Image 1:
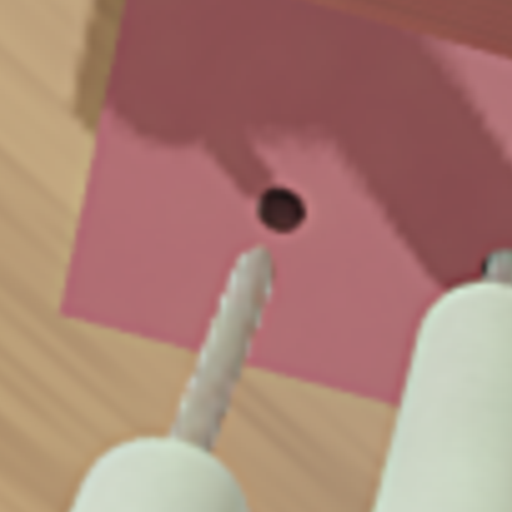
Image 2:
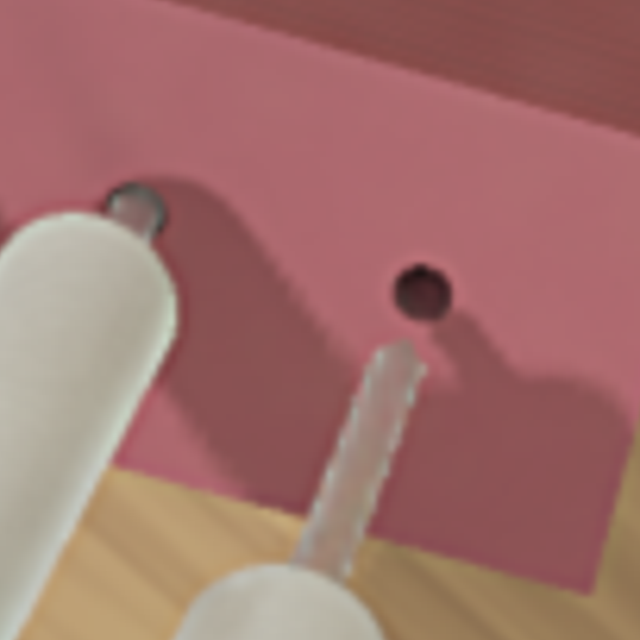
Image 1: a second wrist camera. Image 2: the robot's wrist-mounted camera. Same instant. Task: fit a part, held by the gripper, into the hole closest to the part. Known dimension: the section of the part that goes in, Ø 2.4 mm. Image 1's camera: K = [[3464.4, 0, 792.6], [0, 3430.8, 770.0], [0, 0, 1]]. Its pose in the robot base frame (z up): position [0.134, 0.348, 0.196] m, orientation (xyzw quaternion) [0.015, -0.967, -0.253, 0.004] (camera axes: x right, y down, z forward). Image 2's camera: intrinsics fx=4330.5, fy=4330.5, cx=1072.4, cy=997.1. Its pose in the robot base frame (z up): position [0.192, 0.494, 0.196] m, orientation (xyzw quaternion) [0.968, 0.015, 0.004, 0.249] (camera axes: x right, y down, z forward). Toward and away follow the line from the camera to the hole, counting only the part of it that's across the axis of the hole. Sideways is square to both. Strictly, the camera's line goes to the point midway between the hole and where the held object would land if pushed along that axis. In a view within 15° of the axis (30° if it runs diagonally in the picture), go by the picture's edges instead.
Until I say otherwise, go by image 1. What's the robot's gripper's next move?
It's lined up and straight, so guide it straight in.
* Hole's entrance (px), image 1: [280, 210]
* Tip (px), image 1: [263, 248]
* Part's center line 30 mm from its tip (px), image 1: [185, 458]
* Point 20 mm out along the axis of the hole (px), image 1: [234, 334]
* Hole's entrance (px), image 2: [422, 293]
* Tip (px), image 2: [407, 341]
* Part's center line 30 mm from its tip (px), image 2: [309, 594]
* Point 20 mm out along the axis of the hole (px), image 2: [363, 447]
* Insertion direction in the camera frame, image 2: [0.00, -0.48, 0.88]
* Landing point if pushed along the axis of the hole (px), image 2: [425, 293]
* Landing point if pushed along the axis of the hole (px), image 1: [278, 210]
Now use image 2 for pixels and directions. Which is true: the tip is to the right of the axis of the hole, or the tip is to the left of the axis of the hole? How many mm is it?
Right, 0.1 mm
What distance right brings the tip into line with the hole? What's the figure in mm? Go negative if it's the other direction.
-0.1
